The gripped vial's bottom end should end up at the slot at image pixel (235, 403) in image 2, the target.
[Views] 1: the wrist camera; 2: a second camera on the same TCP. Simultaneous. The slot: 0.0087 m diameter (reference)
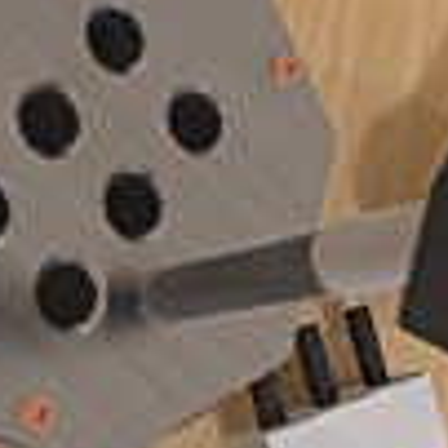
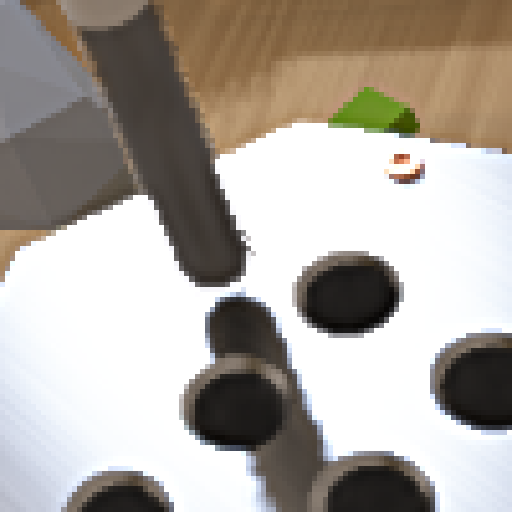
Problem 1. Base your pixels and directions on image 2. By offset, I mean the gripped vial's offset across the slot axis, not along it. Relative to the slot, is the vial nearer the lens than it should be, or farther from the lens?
Farther
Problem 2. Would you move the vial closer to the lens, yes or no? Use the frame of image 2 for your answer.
Yes
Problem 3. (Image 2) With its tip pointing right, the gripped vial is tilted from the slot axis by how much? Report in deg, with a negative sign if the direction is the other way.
-0.3
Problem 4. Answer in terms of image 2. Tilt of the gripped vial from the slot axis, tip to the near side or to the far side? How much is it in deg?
0.2 degrees to the far side
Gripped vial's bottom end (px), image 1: [163, 297]
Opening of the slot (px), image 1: [137, 204]
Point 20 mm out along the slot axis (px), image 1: [221, 177]
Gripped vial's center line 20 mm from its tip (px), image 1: [250, 278]
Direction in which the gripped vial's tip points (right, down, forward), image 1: [-0.53, 0.16, 0.84]
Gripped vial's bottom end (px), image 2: [217, 269]
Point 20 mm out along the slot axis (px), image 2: [176, 265]
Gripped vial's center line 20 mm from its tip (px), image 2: [161, 131]
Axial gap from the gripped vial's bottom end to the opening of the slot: 4 mm
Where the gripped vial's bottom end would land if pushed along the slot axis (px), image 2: [227, 293]
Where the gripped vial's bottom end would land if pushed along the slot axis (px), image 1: [148, 300]
